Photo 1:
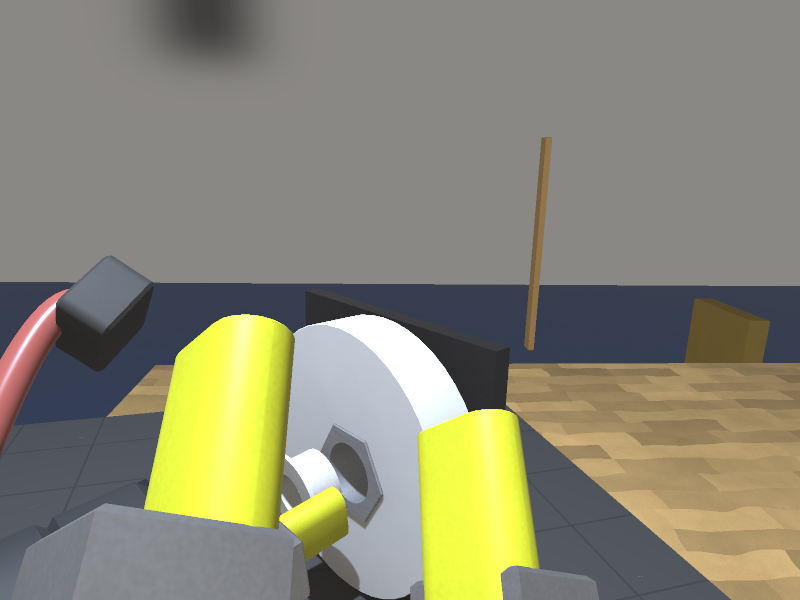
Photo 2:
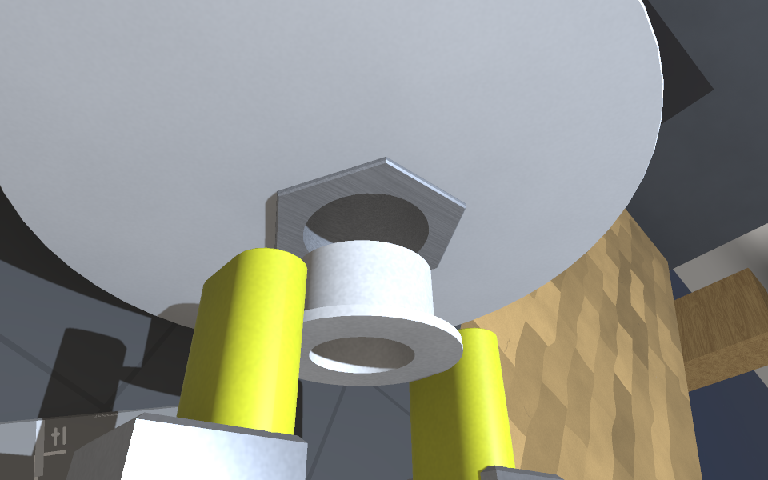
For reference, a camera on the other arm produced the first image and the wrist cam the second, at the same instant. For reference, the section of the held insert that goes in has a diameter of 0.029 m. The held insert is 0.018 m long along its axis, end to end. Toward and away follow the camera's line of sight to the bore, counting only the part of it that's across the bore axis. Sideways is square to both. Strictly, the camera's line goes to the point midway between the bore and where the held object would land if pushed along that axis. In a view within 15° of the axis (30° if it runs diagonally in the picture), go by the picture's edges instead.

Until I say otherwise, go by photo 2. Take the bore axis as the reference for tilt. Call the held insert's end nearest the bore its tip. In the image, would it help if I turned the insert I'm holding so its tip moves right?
No
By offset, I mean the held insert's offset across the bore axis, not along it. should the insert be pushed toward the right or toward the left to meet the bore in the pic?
toward the right
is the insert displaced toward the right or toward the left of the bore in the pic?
toward the left
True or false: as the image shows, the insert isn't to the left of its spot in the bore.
False
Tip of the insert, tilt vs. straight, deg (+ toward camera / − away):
4.9°
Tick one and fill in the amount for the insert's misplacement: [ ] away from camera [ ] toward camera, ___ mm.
Toward camera, 2.6 mm
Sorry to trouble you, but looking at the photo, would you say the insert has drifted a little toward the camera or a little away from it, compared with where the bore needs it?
toward
